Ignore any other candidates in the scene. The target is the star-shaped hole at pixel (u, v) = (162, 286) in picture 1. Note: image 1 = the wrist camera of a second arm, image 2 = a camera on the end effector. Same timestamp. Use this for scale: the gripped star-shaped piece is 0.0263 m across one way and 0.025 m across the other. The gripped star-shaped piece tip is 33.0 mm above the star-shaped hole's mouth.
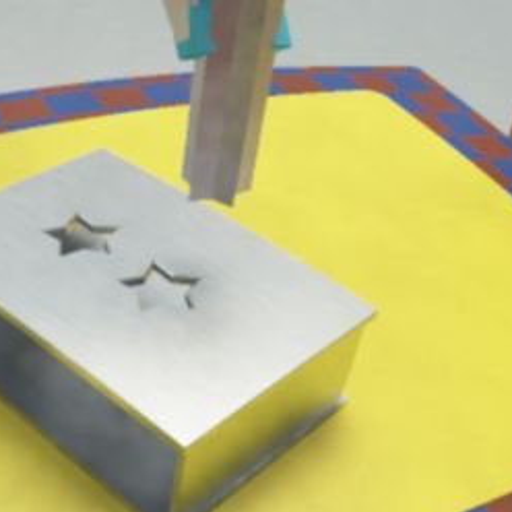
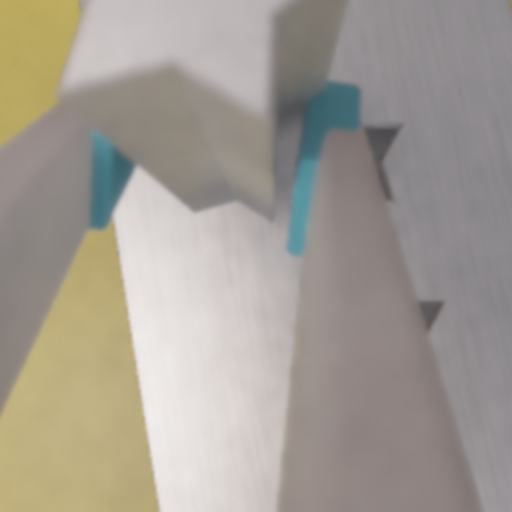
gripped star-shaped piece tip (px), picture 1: (214, 190)
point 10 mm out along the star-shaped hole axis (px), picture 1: (164, 265)
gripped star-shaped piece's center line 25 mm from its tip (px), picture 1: (223, 131)
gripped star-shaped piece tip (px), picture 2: (242, 164)
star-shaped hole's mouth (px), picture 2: (343, 157)
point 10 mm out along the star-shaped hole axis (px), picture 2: (347, 151)
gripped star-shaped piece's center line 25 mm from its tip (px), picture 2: (237, 146)
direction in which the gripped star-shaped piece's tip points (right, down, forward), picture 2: [-0.10, 0.23, 0.97]
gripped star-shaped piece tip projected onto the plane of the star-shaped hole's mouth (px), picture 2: (247, 182)
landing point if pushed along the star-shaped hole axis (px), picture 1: (203, 261)

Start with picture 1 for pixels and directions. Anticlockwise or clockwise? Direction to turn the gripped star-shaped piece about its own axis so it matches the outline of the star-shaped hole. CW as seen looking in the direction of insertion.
anticlockwise

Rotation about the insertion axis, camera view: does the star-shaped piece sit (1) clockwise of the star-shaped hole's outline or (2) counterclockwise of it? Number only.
1

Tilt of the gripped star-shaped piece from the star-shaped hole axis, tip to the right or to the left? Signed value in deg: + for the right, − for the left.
0

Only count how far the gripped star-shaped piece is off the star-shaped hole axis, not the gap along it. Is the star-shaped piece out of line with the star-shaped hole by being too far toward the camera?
No

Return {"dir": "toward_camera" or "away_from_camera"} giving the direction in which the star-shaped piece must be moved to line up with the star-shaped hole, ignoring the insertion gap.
{"dir": "toward_camera"}

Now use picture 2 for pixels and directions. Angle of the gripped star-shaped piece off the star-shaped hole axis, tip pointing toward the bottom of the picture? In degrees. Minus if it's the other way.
0
